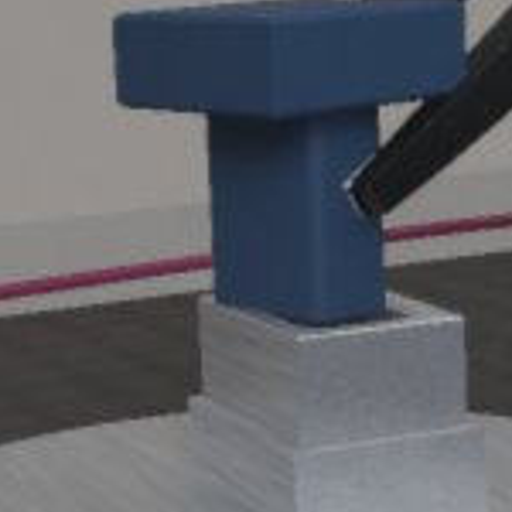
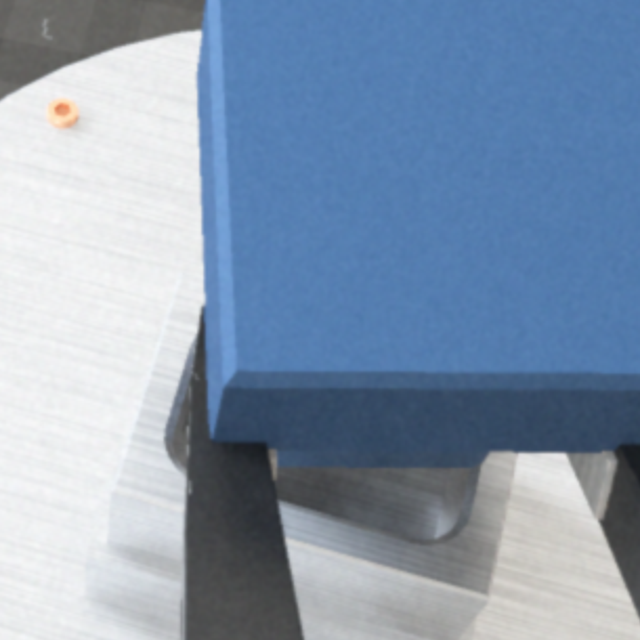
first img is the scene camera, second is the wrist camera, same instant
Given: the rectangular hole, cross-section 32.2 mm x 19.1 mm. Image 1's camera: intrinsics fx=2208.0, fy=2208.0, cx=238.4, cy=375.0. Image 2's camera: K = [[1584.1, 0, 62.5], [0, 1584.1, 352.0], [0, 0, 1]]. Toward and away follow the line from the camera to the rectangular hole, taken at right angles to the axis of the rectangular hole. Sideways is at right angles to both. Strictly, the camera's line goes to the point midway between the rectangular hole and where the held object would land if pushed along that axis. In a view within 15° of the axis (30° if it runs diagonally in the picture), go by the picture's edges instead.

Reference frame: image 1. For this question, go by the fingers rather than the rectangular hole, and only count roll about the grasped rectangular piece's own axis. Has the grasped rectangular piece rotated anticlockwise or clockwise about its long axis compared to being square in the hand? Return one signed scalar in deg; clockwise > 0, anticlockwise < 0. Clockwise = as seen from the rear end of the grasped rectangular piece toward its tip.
0.0

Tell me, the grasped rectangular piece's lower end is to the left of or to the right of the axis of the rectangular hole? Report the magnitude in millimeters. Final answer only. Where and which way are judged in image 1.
Left, 4.3 mm

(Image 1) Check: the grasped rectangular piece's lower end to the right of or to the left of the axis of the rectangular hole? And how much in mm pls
Left, 4.3 mm

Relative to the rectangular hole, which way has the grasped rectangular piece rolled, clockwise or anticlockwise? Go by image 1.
Anticlockwise

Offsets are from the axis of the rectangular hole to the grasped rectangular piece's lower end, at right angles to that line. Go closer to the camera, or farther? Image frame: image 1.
Closer.

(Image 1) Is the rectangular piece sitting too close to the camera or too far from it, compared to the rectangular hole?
Too far
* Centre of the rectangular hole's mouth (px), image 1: x=325, y=305
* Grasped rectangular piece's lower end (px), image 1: x=298, y=304
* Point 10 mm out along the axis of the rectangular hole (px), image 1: x=323, y=244
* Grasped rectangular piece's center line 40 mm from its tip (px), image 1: x=288, y=56
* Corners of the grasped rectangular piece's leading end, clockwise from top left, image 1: x=208, y=301, x=279, y=288, x=392, y=307, x=320, y=322
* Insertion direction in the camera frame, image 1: [0.05, 0.98, 0.22]
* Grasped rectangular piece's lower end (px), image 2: x=356, y=403
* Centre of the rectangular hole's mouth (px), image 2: x=327, y=427
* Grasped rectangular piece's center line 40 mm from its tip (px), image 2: x=431, y=218
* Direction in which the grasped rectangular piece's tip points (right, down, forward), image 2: [0.00, 0.44, 0.90]
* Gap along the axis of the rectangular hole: 0.1 mm
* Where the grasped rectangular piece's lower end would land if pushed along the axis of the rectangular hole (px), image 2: x=356, y=404
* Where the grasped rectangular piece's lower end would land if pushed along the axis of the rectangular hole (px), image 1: x=298, y=305
